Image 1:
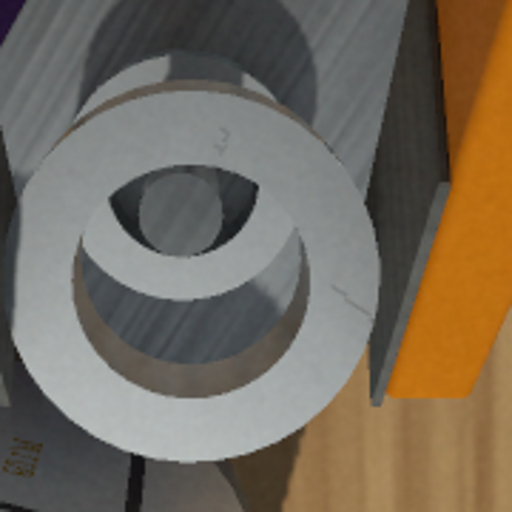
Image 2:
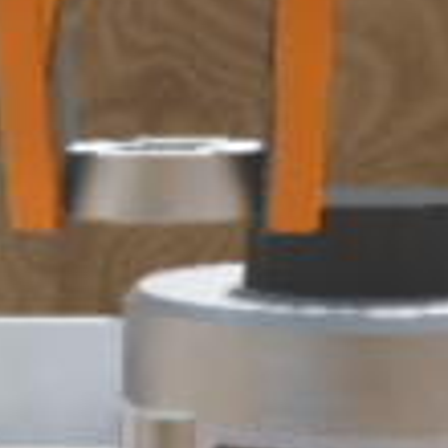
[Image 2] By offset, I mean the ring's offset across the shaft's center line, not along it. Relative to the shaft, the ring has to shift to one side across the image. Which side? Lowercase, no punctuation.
right
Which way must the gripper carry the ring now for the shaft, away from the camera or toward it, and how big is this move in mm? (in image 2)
Away from the camera, 1.5 mm.
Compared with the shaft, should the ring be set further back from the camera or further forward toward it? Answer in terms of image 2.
Further back
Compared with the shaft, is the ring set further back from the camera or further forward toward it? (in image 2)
Further forward
